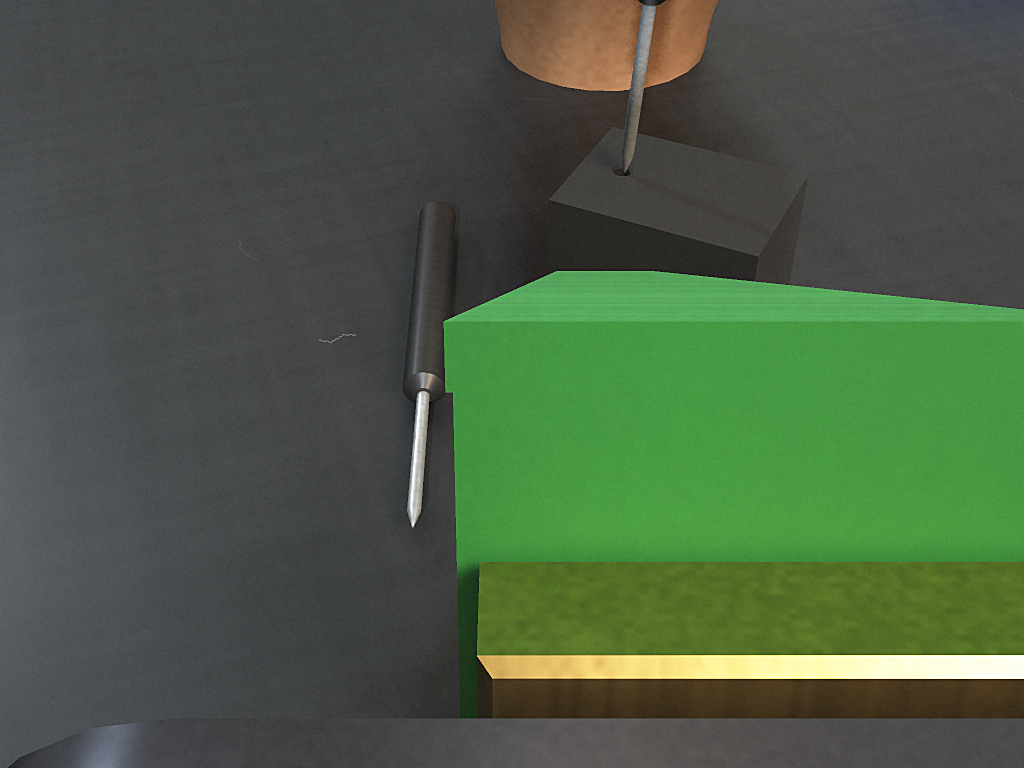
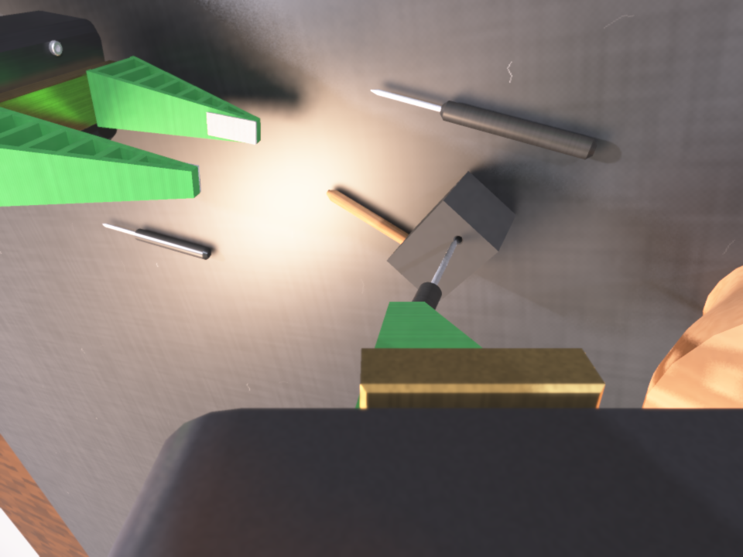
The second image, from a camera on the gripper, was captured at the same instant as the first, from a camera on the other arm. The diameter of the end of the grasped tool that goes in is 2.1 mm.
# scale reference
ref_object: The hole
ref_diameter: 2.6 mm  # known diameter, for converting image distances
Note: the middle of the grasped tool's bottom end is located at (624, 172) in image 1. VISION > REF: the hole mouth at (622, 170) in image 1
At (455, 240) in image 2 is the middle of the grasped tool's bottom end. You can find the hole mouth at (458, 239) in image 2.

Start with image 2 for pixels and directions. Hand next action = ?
Swing the grasped tool's back end 2° left and 5° up in the image, pivoting on its leading end. Move the grasped tool 0.8 mm right. Then guide it straight in.
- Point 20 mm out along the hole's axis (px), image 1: (629, 54)
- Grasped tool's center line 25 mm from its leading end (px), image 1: (647, 20)
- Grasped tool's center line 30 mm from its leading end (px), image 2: (430, 292)
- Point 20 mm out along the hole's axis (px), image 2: (440, 267)
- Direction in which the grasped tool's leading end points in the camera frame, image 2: [0.38, -0.57, 0.73]
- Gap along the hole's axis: 0.2 mm
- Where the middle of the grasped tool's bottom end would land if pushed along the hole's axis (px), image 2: (456, 239)
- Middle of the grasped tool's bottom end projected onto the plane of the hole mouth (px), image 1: (624, 173)
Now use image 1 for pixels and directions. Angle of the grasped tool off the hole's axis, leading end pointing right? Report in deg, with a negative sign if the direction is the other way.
-4
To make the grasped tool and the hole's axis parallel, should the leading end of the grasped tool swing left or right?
Right
